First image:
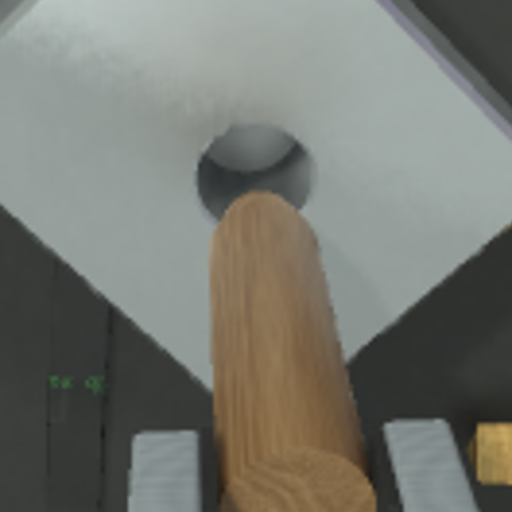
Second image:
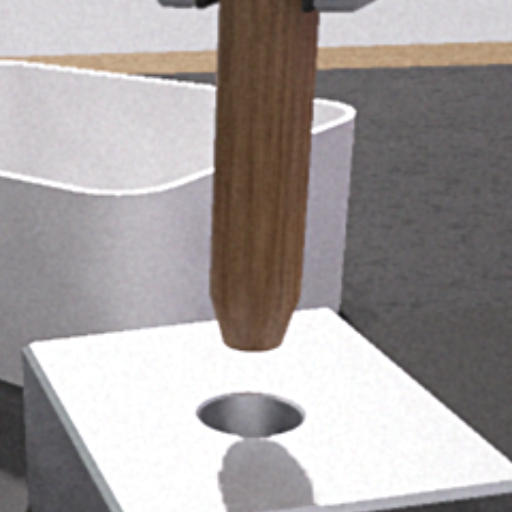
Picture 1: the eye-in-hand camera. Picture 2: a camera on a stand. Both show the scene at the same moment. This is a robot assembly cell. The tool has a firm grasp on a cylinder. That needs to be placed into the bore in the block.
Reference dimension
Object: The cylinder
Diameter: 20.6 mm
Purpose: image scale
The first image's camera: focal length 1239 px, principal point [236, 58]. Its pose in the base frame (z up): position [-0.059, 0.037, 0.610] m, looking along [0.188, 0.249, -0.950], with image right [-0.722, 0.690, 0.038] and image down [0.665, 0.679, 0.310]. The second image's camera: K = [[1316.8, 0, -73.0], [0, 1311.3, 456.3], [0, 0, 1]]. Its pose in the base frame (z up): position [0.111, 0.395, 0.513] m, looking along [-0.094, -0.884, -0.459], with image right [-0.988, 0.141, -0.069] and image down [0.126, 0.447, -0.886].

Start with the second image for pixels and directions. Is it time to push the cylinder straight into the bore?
Yes. It's lined up and straight, so guide it straight in.
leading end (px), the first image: [259, 224]
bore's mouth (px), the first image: [254, 180]
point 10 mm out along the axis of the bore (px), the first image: [257, 200]
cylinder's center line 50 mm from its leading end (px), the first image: [278, 363]
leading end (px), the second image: [252, 341]
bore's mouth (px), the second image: [250, 413]
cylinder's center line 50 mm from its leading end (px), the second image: [263, 128]
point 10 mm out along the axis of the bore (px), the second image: [252, 375]
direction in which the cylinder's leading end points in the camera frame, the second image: [0.07, 0.89, 0.46]
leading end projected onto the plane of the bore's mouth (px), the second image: [248, 414]
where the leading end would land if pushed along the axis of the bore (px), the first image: [254, 184]
